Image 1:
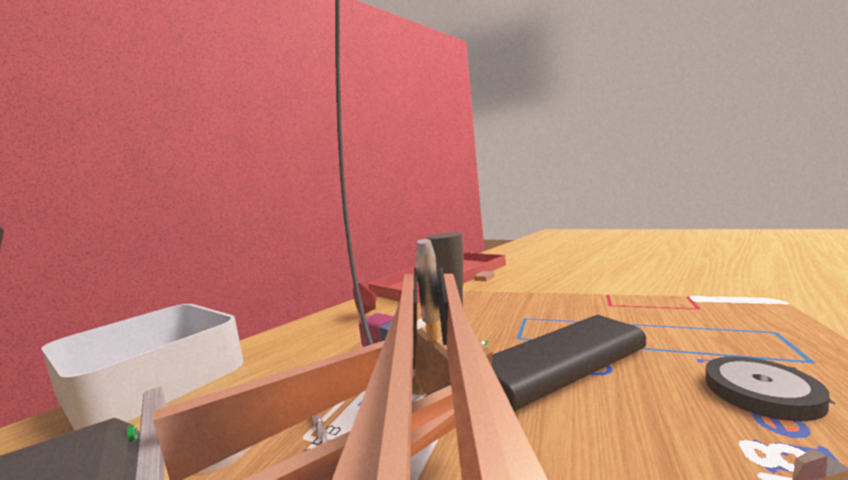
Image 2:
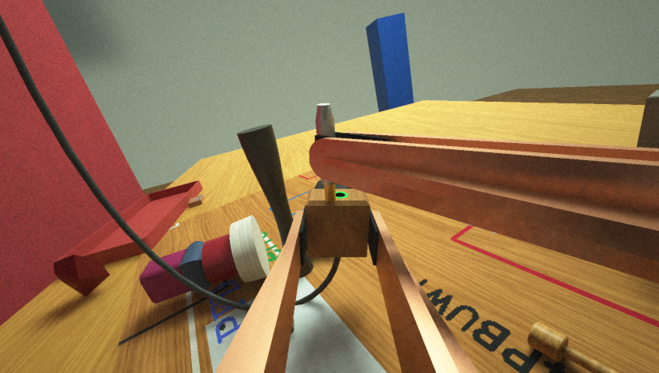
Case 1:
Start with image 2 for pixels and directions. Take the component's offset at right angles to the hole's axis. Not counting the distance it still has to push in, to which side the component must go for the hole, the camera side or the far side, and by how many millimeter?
To the far side, 8 mm.
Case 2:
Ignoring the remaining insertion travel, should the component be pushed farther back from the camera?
Yes.
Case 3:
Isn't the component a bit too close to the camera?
Yes
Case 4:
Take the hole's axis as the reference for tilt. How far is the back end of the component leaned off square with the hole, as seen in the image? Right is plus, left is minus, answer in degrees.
-3.7°
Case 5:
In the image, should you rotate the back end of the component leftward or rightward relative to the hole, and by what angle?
Rightward, 3.7°
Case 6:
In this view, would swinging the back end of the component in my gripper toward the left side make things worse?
Yes
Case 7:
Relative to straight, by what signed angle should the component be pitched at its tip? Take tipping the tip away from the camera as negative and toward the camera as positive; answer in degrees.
+4.2°
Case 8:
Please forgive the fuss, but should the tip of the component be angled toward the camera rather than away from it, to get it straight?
Yes
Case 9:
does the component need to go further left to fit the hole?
no
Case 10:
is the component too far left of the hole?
yes
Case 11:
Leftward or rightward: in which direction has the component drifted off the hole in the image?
Leftward
